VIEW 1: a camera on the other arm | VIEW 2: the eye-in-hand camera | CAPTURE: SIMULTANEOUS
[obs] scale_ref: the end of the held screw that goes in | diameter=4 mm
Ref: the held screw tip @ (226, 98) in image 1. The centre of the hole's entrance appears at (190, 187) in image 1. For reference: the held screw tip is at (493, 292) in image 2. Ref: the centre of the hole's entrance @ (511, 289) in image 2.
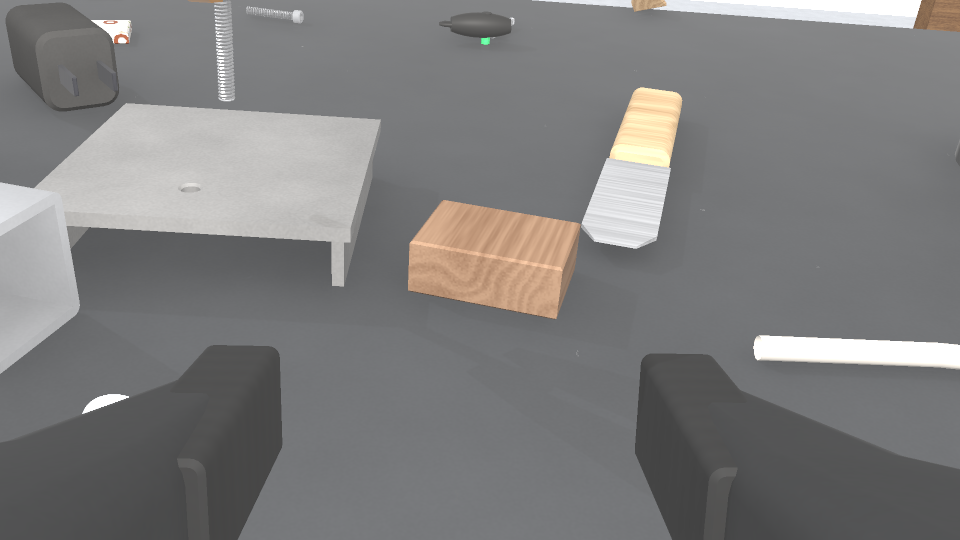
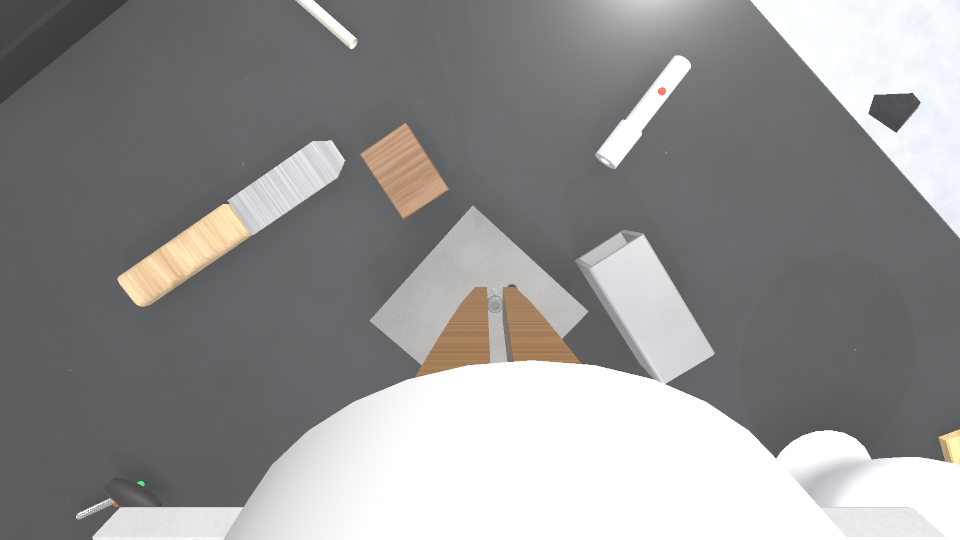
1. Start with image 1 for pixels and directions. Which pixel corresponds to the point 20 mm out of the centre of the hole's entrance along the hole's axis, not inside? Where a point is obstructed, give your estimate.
(183, 110)
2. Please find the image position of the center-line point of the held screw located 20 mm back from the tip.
(223, 15)
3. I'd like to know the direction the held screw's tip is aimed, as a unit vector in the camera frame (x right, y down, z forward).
[-0.10, 0.86, 0.50]
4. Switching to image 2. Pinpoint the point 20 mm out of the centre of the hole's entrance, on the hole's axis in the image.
(515, 298)
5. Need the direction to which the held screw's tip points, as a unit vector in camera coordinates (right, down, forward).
[0.01, -0.12, 0.99]
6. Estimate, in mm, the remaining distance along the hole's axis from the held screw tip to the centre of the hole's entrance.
22.1 mm
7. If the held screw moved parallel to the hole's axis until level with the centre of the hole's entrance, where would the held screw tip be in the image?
(491, 283)
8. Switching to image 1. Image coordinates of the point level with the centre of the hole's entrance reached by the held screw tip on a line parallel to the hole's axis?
(232, 183)
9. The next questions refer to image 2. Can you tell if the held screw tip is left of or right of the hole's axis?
left
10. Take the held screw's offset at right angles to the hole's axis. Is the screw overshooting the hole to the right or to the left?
left
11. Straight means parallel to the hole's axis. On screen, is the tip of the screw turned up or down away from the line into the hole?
down
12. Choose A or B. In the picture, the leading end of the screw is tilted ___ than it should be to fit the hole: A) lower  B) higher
A
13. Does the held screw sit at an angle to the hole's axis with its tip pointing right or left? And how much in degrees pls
0°
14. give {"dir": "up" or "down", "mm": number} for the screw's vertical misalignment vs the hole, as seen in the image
{"dir": "up", "mm": 3.3}
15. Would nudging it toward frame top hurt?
Yes
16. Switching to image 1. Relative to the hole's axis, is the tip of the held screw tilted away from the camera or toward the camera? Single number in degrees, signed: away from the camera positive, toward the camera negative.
2
